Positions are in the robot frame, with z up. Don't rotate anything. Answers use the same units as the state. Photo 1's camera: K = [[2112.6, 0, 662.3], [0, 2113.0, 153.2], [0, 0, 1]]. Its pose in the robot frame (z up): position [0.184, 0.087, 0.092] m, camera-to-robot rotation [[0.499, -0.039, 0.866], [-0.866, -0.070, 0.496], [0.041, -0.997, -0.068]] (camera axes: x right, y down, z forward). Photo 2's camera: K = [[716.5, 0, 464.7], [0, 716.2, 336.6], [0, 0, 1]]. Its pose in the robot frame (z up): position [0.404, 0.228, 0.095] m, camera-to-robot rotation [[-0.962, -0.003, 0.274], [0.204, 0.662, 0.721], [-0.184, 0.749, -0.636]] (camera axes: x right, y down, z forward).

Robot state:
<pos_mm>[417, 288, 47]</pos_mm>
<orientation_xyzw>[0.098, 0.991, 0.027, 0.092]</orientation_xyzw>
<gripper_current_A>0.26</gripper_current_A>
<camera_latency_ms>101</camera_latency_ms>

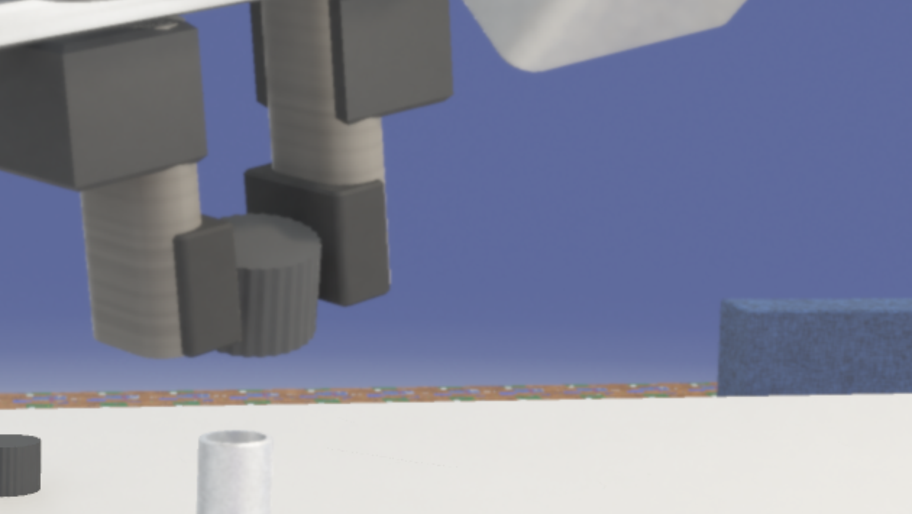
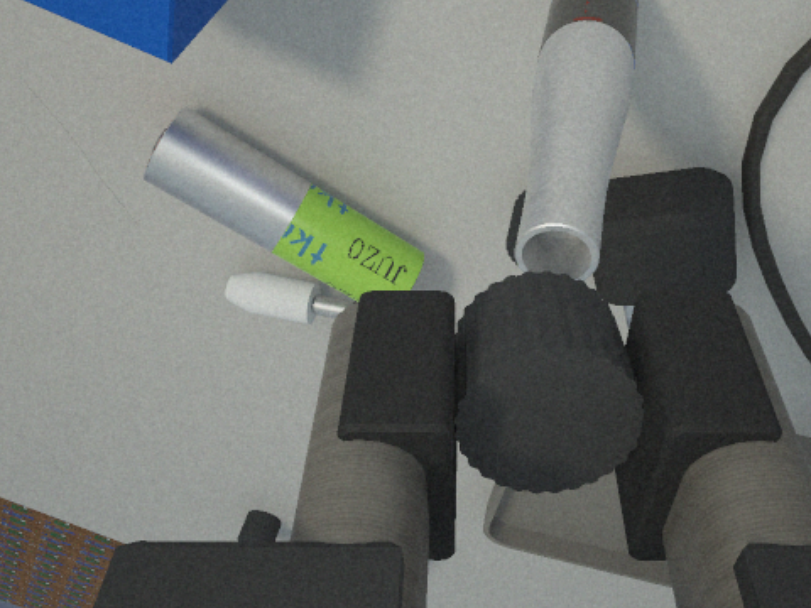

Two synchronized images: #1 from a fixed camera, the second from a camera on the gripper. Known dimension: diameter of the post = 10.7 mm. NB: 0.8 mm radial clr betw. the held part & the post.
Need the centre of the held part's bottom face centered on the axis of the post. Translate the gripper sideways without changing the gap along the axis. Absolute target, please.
[417, 290, 47]

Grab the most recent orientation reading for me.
[0.098, 0.991, 0.027, 0.092]

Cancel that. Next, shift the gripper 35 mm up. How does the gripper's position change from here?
[0, 0, 35]
